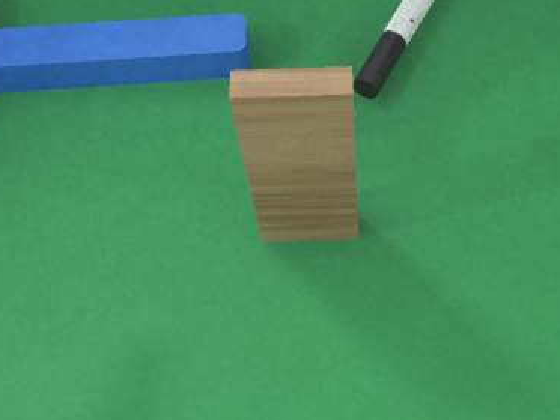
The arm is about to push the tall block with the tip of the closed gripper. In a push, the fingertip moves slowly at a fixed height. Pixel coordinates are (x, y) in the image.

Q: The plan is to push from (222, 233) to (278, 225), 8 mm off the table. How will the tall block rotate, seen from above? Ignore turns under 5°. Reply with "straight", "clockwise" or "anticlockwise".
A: straight
